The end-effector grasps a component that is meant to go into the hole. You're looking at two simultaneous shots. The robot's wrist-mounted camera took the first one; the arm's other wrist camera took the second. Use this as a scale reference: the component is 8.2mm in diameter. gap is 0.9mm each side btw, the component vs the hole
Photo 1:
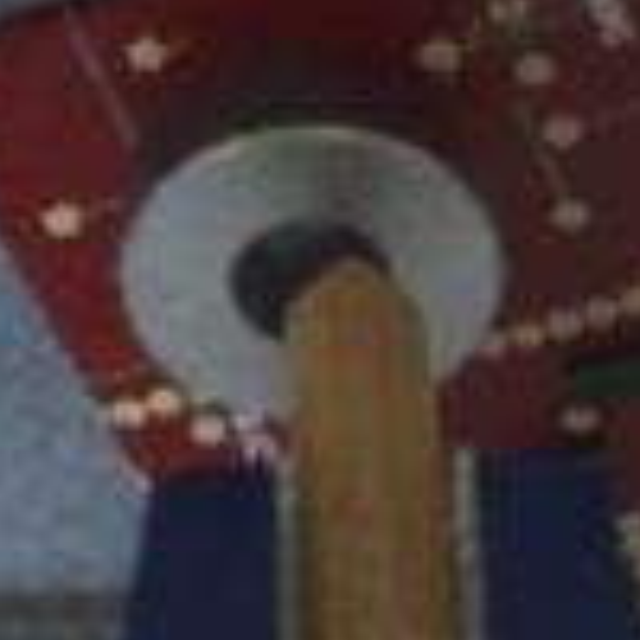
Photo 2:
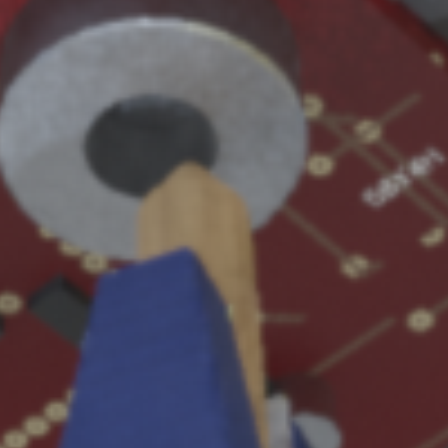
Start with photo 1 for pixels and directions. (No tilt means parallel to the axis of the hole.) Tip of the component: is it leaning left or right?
Left.
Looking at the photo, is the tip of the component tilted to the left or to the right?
To the left.
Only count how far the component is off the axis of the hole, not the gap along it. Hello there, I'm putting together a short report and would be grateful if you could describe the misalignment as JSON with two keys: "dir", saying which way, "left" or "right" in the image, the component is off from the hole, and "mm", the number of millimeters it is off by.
{"dir": "right", "mm": 2.3}
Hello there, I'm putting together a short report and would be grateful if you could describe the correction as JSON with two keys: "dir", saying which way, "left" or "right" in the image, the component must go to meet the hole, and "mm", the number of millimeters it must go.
{"dir": "left", "mm": 2.3}
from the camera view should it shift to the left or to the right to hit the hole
to the left
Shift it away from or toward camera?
Away
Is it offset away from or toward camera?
Toward
